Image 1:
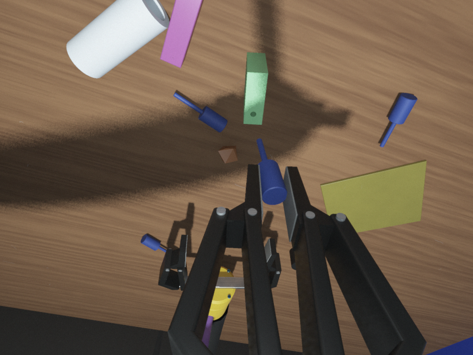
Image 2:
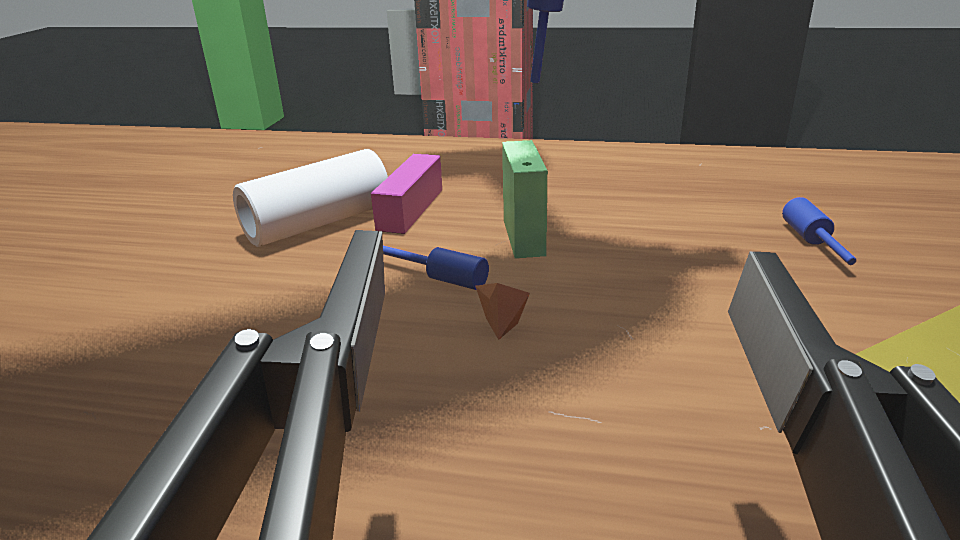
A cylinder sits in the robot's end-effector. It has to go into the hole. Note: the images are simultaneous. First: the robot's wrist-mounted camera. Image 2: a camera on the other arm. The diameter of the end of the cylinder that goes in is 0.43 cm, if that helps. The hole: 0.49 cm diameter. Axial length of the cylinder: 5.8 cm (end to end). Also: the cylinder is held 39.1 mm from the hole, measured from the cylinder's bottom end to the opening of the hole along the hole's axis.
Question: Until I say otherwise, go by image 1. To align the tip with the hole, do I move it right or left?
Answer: Left
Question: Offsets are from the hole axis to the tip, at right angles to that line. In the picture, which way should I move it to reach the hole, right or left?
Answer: left
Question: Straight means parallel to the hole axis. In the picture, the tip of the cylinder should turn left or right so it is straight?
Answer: right
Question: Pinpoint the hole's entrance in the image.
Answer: (253, 114)
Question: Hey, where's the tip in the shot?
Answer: (259, 140)
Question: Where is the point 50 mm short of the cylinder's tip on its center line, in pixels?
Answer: (272, 187)
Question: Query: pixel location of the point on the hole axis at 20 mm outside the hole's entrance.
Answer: (253, 126)
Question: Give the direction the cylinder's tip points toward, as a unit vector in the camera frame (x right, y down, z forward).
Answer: [-0.10, -0.67, 0.73]
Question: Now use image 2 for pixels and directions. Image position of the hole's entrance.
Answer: (527, 163)
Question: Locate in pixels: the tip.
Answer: (534, 82)
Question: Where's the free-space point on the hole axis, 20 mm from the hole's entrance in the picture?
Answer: (527, 123)
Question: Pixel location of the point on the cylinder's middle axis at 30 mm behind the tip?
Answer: (544, 13)
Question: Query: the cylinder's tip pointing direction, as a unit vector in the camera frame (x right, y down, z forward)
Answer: [-0.09, 0.87, 0.49]
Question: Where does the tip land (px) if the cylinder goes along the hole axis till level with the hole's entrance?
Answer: (534, 163)
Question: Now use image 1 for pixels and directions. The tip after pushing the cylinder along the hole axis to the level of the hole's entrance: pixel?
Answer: (257, 114)
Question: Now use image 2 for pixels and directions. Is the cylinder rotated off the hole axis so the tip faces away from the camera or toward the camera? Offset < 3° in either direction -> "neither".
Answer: neither
